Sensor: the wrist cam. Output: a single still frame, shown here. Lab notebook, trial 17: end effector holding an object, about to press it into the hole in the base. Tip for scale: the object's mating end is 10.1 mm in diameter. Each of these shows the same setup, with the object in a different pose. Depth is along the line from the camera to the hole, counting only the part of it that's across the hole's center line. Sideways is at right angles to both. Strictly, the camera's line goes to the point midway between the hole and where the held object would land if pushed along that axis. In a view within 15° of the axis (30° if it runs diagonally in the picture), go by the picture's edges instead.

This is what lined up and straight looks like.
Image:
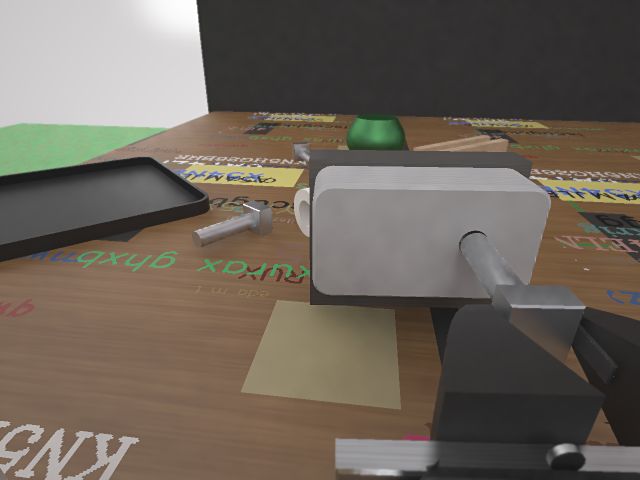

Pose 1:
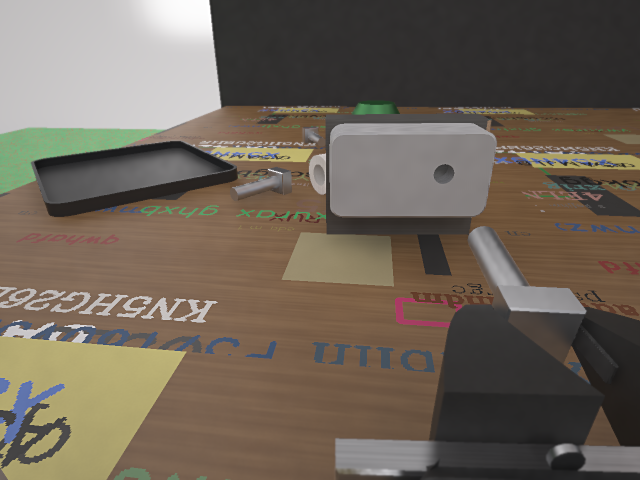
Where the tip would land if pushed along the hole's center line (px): (436, 179)

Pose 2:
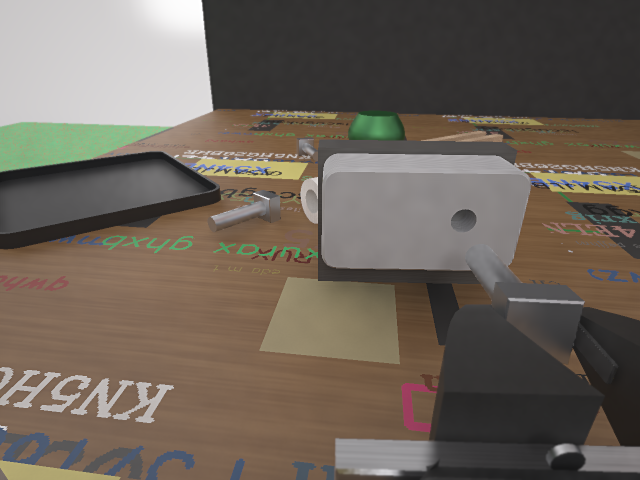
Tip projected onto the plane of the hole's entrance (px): (460, 230)

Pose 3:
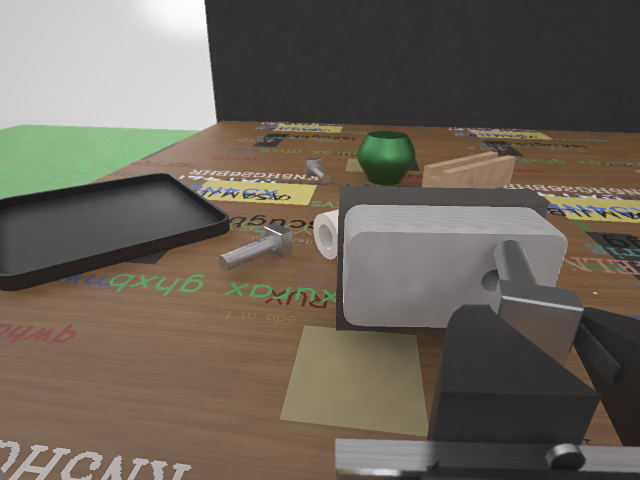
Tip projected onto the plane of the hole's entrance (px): (502, 244)

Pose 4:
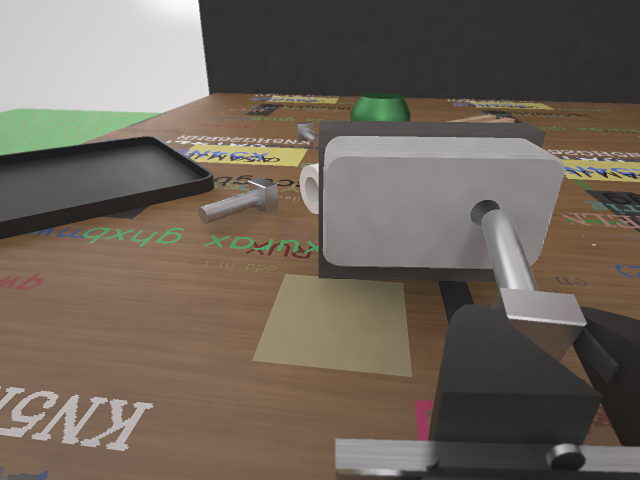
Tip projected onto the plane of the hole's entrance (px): (489, 212)

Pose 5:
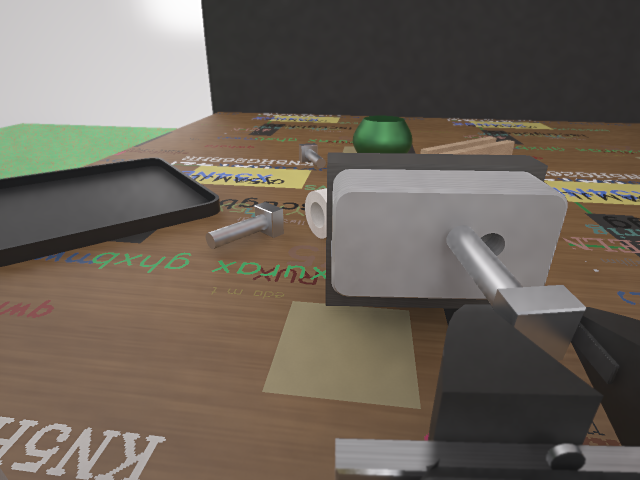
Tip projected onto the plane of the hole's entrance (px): (457, 232)

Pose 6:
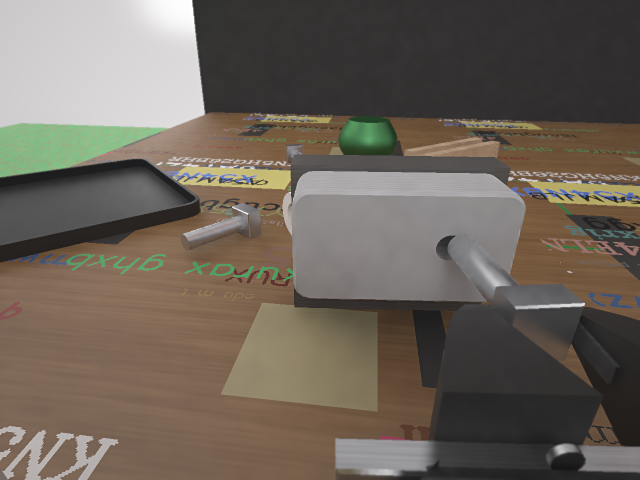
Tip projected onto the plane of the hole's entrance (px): (458, 243)

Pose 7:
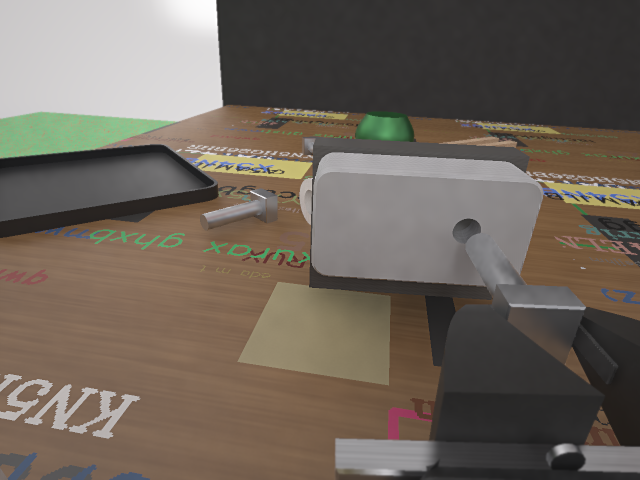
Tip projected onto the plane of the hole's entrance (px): (473, 235)
